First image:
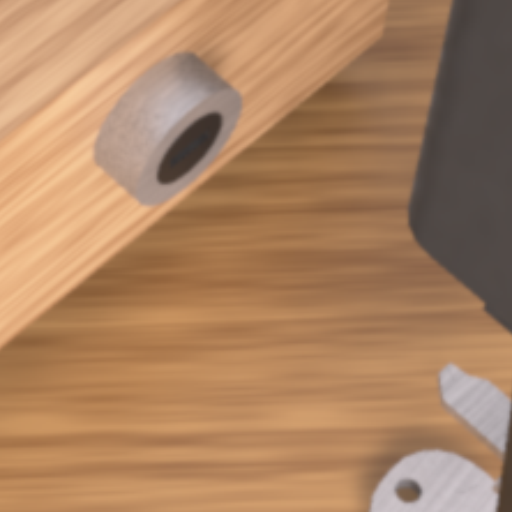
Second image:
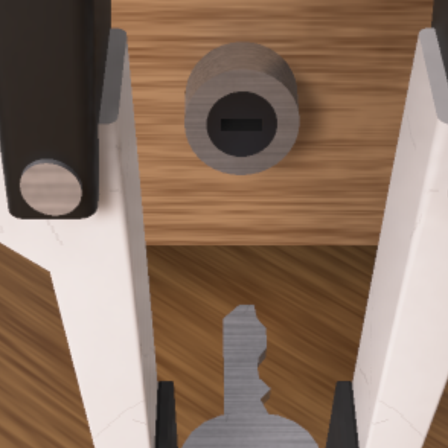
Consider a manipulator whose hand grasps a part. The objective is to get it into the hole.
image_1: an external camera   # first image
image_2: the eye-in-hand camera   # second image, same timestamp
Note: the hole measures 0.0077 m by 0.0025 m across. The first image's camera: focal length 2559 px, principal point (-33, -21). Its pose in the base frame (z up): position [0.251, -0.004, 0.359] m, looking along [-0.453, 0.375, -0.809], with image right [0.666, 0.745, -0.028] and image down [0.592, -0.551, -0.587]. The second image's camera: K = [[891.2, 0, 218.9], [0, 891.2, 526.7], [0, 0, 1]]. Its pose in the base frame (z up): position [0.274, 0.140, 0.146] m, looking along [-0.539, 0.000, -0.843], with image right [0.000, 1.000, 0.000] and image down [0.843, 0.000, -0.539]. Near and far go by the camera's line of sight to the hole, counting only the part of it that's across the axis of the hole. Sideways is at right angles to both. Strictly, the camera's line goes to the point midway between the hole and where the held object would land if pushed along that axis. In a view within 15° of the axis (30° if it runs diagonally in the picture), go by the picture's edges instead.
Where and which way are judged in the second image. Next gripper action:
It's lined up and straight, so guide it straight in.
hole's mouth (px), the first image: (189, 148)
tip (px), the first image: (443, 371)
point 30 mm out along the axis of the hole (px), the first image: (342, 282)
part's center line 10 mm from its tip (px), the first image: (500, 420)
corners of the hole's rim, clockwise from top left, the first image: (170, 159), (209, 128), (208, 137), (170, 168)
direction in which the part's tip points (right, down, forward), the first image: [-0.67, -0.59, 0.45]
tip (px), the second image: (246, 309)
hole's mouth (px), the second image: (241, 125)
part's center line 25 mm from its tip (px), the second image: (249, 434)
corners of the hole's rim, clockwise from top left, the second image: (221, 118), (262, 118), (262, 131), (221, 131)
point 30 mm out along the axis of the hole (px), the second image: (244, 231)
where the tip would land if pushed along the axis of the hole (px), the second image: (242, 124)
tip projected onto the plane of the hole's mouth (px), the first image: (190, 147)

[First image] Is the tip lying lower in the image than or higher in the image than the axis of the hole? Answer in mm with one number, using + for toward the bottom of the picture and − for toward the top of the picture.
-0.1
